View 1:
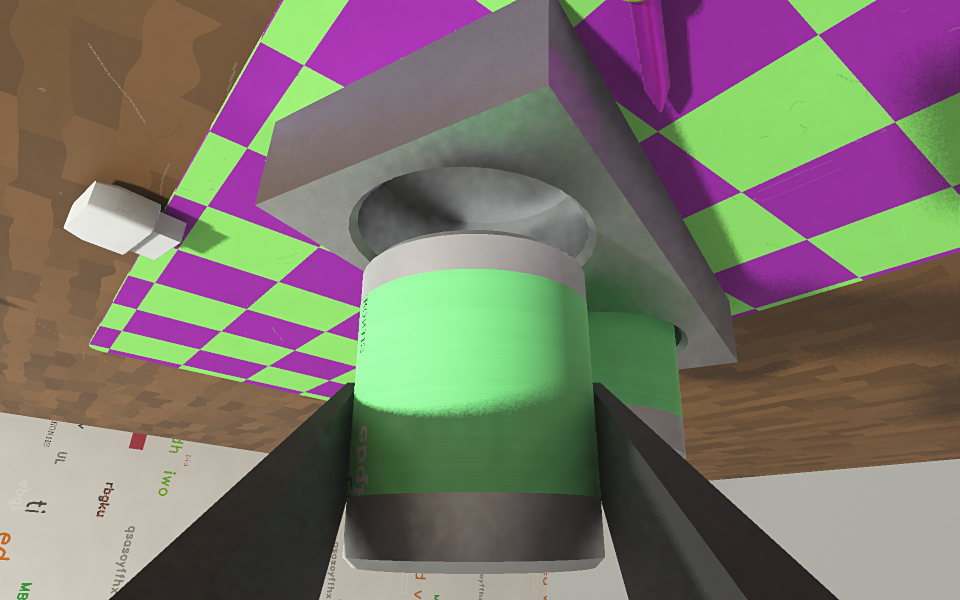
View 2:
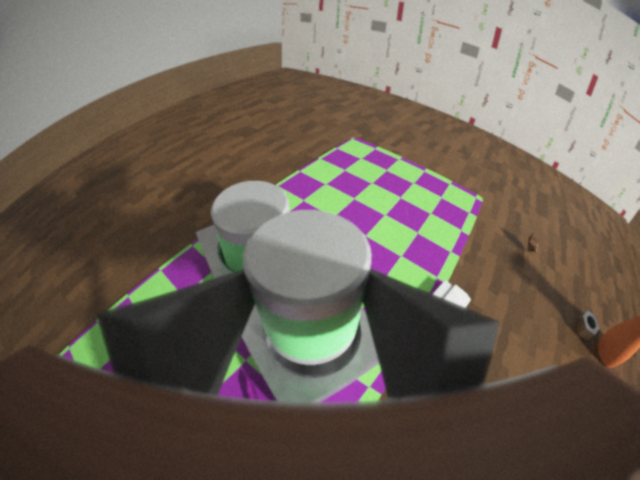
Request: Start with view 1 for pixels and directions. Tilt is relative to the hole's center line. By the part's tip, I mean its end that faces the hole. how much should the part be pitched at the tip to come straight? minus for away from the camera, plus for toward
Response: -3.2°

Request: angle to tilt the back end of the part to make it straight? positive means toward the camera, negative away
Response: +3.2°

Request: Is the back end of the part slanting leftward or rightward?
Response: It slants rightward.

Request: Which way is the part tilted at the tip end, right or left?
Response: Left

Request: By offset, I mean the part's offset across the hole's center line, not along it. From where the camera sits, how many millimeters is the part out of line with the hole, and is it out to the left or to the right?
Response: 1 mm, to the right

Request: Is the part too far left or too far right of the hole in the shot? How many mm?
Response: Right, 1 mm
